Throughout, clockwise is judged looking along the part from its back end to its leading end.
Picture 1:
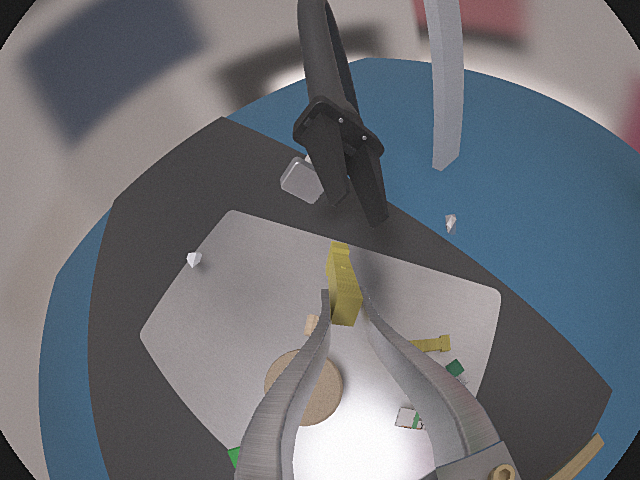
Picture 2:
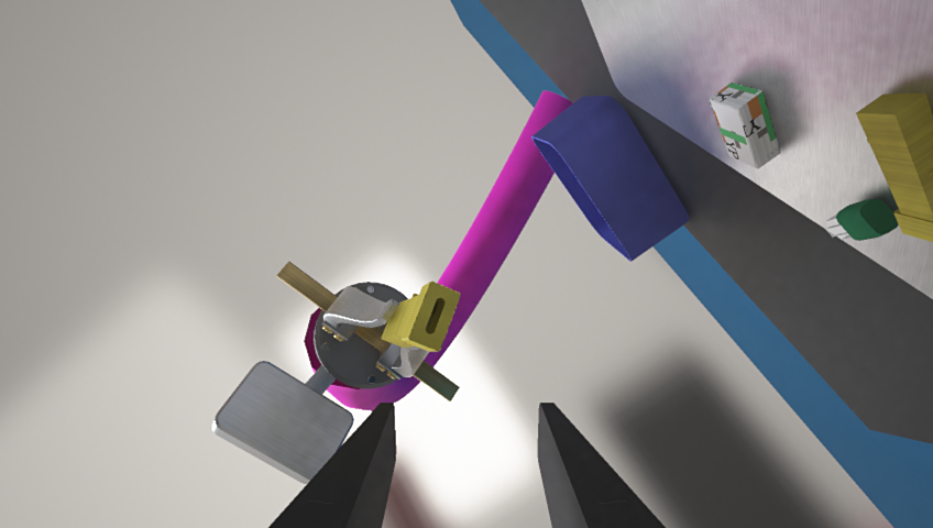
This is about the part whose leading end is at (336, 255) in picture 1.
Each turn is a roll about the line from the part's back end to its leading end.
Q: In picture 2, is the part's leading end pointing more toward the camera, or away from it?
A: Toward
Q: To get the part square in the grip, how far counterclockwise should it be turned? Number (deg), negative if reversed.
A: 14.4
